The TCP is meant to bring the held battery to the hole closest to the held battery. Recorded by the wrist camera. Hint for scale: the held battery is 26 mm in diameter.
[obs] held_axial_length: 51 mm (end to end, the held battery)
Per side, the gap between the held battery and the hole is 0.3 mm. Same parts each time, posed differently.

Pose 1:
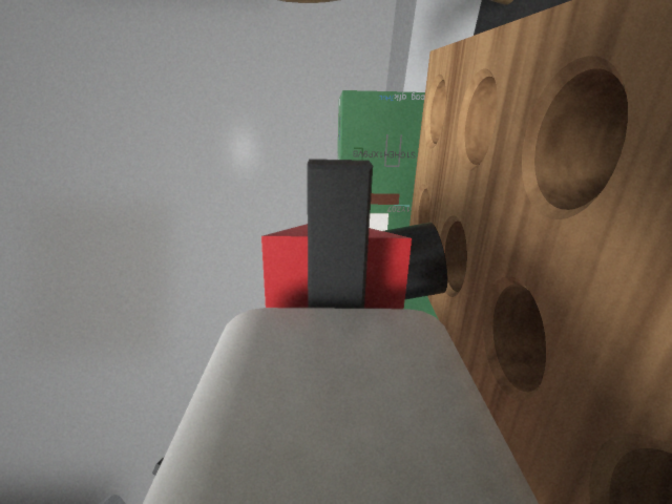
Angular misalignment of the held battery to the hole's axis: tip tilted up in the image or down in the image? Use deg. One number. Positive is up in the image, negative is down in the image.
11
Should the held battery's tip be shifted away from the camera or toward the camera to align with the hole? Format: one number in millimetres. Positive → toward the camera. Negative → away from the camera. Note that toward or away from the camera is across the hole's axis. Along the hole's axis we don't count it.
-5.7
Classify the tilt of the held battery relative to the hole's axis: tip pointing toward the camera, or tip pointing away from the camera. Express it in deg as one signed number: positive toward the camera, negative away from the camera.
5
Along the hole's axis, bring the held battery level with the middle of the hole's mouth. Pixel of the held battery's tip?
[456, 257]

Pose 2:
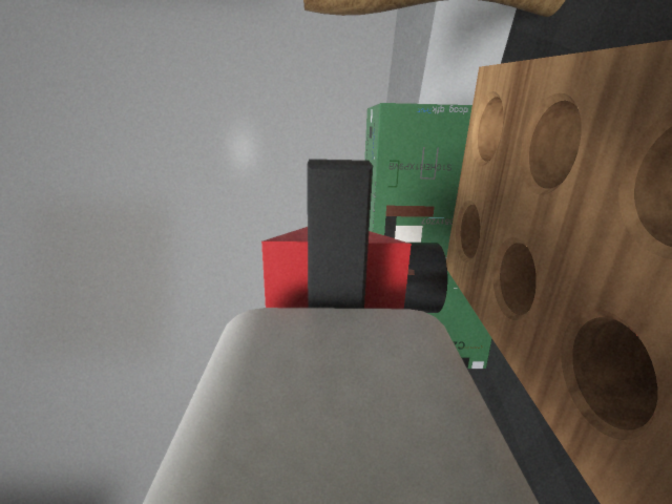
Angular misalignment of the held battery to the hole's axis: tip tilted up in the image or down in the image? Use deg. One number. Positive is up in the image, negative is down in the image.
0
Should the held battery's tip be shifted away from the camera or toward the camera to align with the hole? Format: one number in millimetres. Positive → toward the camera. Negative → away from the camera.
0.0
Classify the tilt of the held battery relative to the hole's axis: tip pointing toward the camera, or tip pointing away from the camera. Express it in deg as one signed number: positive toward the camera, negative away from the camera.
0
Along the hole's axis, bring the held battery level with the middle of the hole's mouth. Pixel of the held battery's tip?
[512, 278]
